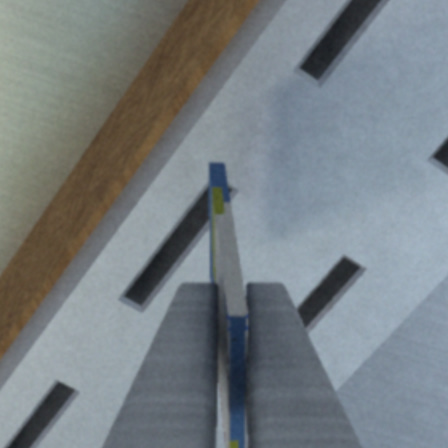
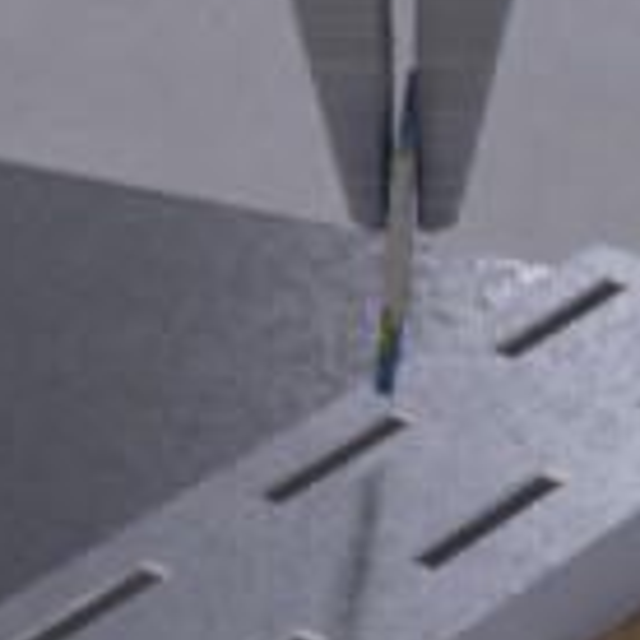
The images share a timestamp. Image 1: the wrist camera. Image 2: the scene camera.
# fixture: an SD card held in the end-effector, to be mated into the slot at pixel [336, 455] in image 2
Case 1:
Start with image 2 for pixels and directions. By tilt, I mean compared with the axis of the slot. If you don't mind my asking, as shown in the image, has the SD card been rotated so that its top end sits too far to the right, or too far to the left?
Its top end sits 5° too far to the right.

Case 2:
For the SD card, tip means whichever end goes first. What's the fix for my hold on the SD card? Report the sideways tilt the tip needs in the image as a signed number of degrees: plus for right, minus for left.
5°

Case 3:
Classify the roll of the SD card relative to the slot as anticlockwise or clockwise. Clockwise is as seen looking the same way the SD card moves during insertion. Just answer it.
anticlockwise

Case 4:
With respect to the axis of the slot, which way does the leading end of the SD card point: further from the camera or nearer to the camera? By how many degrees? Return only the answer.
3° further

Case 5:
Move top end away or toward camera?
away

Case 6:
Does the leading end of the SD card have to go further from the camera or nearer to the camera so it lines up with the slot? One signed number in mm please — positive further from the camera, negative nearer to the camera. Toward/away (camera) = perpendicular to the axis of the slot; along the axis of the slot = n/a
-8

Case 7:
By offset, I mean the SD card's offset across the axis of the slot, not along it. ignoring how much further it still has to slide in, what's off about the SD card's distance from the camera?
it's too far

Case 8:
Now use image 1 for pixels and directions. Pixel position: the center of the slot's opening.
[176, 246]

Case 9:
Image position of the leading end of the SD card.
[217, 238]

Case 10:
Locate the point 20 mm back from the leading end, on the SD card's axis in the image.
[228, 331]

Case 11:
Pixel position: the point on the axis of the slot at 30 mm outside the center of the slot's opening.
[164, 372]

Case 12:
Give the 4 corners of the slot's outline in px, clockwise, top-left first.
[214, 180], [232, 191], [140, 308], [123, 298]

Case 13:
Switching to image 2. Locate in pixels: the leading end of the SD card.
[392, 343]

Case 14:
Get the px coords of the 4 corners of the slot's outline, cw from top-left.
[259, 492], [391, 411], [411, 418], [279, 501]

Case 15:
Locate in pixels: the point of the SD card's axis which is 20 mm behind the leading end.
[402, 202]

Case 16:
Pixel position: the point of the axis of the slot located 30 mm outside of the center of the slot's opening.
[330, 236]

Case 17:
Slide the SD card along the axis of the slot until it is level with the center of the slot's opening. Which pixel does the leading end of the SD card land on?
[393, 423]

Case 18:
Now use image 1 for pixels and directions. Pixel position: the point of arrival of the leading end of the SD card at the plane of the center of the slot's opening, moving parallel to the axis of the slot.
[218, 198]
